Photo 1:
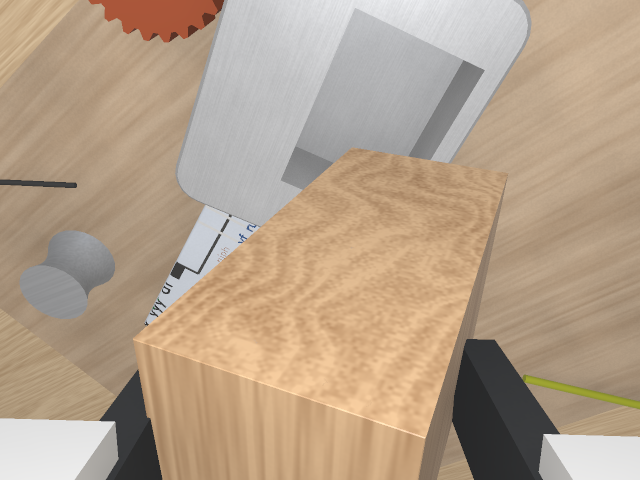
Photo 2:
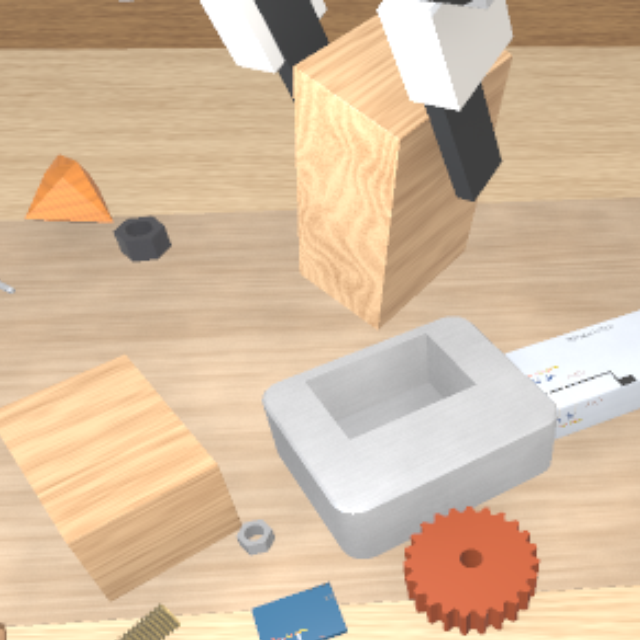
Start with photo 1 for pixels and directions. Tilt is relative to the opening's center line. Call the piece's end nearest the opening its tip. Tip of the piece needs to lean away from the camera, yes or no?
No
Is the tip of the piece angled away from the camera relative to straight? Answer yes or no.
yes
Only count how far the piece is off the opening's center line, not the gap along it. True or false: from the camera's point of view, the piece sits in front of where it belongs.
False
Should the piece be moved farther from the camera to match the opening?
No
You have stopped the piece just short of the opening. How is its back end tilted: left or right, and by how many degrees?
Left, 16.1°
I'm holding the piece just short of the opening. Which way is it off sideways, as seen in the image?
Right.
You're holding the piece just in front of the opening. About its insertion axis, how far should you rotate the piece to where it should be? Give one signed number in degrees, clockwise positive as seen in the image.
+22.5°
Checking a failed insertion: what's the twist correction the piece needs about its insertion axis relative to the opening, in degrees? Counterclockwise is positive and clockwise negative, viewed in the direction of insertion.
-22.5°
